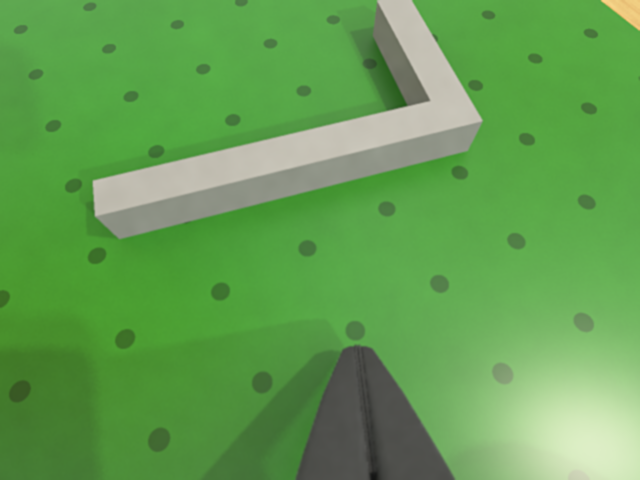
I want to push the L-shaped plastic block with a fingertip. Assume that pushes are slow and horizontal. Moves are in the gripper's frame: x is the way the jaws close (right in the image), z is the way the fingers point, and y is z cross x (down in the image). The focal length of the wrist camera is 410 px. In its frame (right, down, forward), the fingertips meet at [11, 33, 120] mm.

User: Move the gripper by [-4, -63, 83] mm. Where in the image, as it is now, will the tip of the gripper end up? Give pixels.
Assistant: [334, 86]

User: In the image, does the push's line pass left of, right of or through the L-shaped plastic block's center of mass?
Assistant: Through it

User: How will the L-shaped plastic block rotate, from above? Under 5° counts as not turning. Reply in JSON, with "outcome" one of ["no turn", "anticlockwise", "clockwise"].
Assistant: {"outcome": "no turn"}
